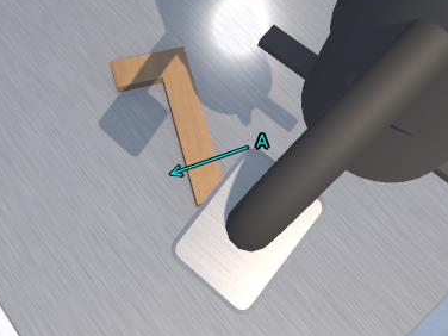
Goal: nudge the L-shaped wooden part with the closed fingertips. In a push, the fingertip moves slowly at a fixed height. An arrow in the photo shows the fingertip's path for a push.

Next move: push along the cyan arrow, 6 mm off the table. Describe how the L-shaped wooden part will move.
It slides, and turns clockwise by about 25° (seen from above).
